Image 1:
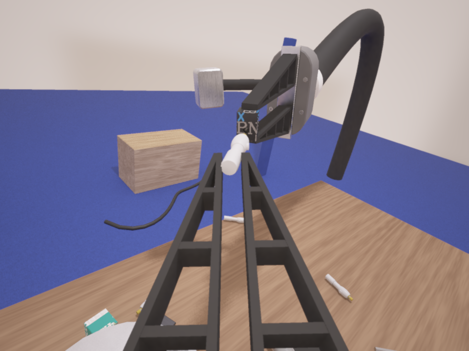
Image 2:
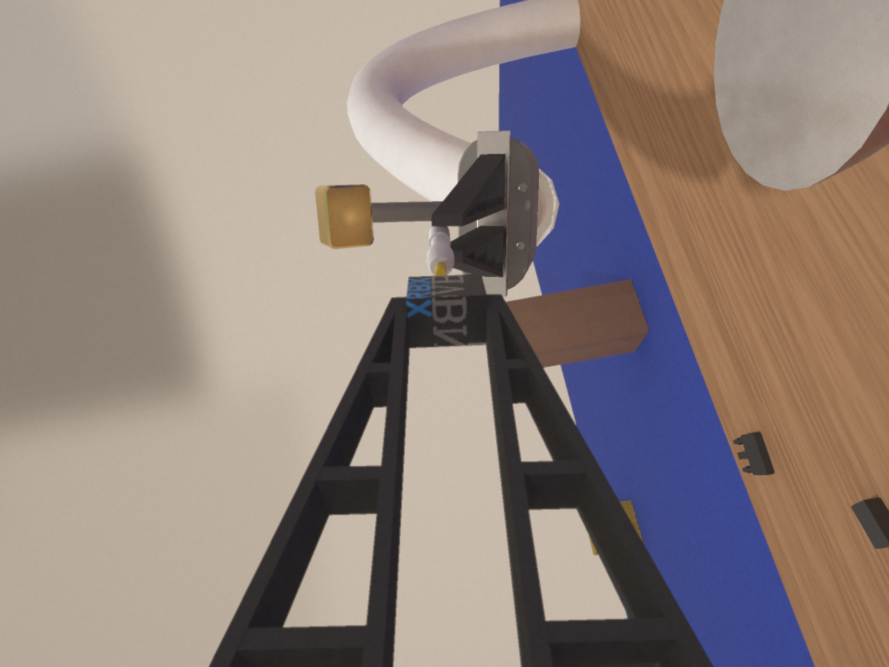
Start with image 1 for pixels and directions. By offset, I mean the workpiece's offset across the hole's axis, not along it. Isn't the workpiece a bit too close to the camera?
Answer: Yes

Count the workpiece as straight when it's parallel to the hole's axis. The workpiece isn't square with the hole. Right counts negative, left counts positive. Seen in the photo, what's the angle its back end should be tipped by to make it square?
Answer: -2°

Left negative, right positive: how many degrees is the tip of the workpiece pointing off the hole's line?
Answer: 2°

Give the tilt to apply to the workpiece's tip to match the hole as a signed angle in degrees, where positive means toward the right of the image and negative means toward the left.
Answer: -2°
